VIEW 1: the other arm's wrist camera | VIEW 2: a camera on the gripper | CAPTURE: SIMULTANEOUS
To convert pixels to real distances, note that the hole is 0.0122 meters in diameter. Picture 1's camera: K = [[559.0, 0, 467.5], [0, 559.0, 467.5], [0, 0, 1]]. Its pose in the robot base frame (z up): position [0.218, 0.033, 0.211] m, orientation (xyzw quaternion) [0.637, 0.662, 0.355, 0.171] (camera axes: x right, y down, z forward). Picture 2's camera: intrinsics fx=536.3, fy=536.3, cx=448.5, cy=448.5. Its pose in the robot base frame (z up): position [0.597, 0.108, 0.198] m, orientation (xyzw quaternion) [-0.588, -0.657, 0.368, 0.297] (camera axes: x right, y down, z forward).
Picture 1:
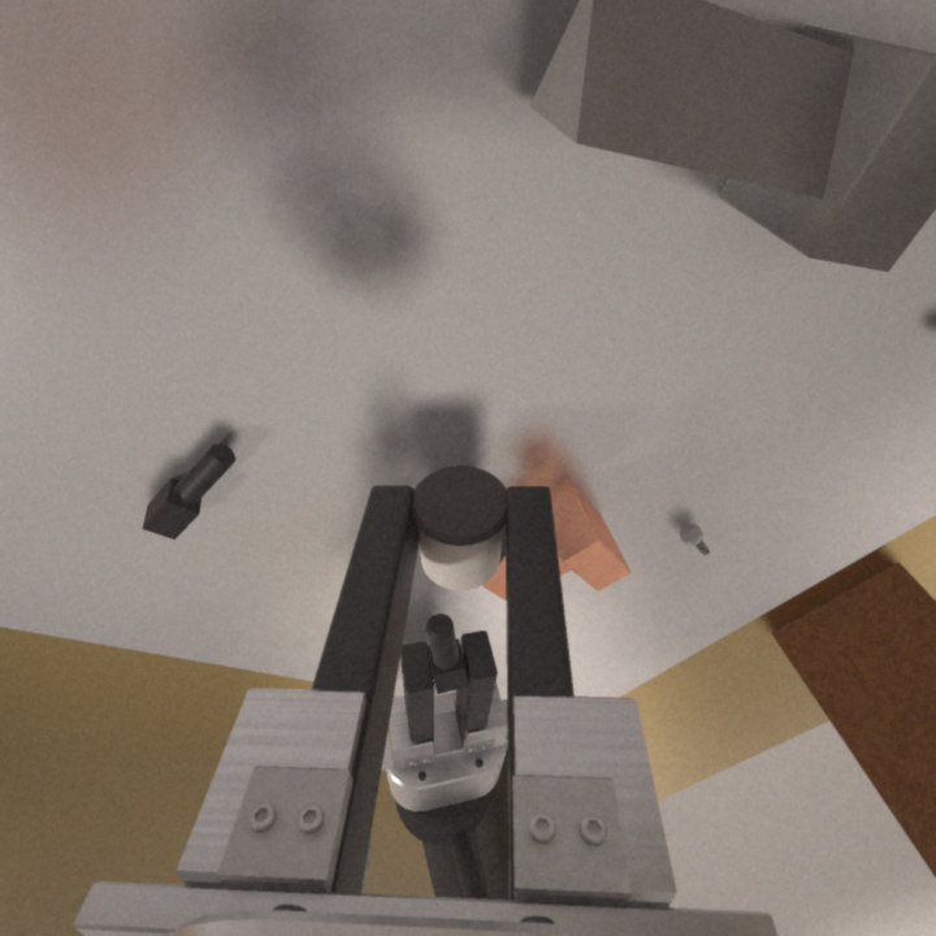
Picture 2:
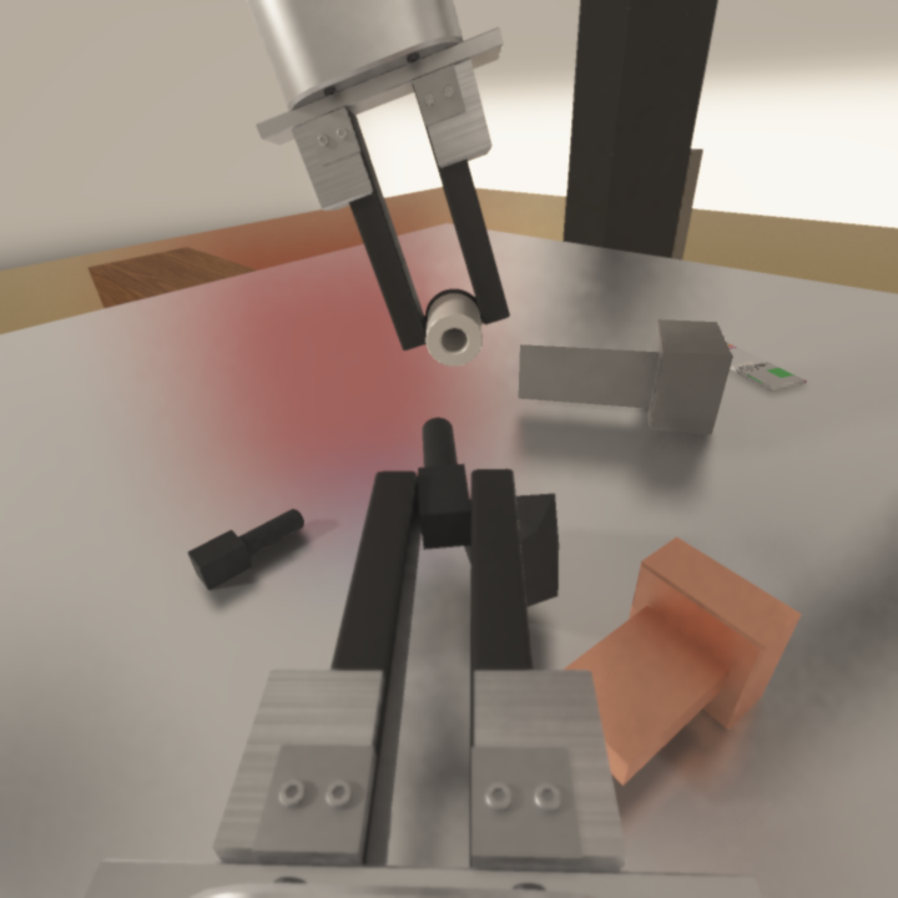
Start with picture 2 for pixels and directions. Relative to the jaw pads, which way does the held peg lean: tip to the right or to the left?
Left
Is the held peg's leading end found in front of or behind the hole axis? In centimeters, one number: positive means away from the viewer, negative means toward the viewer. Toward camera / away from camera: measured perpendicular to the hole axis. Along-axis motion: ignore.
0.81
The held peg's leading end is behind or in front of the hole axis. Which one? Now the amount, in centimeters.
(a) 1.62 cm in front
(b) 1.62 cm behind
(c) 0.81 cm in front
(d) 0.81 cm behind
d
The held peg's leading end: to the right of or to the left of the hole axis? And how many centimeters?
0.69 cm left
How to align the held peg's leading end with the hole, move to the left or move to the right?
Right
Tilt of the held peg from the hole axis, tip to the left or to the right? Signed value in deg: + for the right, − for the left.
-4
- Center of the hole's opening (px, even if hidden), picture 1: (460, 556)
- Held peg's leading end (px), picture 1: (439, 624)
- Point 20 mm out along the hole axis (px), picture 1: (460, 587)
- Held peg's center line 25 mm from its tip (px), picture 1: (444, 649)
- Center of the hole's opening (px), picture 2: (454, 341)
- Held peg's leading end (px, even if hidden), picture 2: (437, 428)
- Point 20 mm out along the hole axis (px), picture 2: (454, 361)
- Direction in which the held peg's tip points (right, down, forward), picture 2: [-0.07, -0.59, 0.81]
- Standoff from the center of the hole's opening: 5.99 cm
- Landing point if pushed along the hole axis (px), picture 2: (439, 357)
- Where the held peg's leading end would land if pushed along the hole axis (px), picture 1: (434, 541)
